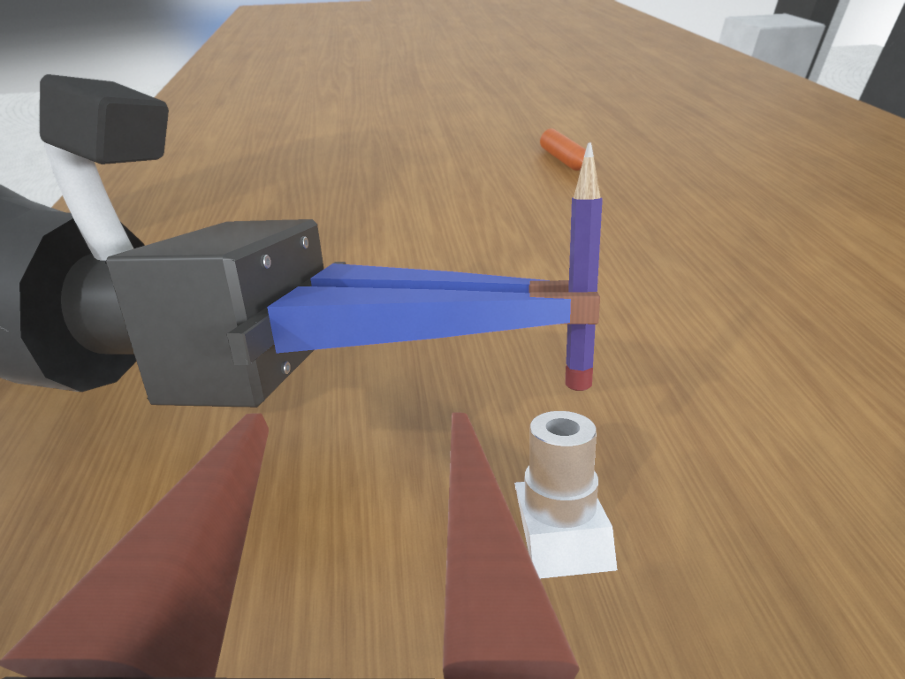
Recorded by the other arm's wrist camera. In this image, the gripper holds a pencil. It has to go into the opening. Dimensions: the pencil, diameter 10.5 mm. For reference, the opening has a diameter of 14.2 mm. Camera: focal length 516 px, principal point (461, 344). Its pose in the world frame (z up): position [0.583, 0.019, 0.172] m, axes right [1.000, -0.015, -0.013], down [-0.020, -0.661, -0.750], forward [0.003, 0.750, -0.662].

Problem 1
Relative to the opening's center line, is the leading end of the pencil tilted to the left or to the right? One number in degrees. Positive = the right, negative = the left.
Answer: 0

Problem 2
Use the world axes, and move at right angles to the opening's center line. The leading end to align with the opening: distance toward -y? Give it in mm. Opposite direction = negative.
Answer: -4.4

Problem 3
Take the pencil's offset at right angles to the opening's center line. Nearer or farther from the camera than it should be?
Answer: nearer

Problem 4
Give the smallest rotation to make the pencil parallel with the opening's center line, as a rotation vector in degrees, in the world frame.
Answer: [0, 0, 0]

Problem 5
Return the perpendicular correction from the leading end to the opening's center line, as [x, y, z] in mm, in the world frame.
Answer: [-4.7, 4.4, -1.7]

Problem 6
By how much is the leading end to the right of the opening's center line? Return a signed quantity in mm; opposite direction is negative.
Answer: +5.6

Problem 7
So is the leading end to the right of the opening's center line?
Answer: yes
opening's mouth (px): (562, 426)
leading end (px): (578, 386)
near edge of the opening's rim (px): (562, 435)
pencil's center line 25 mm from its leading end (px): (581, 326)
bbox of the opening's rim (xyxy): [545, 418, 579, 435]
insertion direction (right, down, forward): [0.04, 0.93, 0.38]
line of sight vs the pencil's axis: 63 degrees
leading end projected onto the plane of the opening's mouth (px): (576, 432)
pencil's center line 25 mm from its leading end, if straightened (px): (581, 326)
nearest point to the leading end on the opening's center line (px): (564, 381)
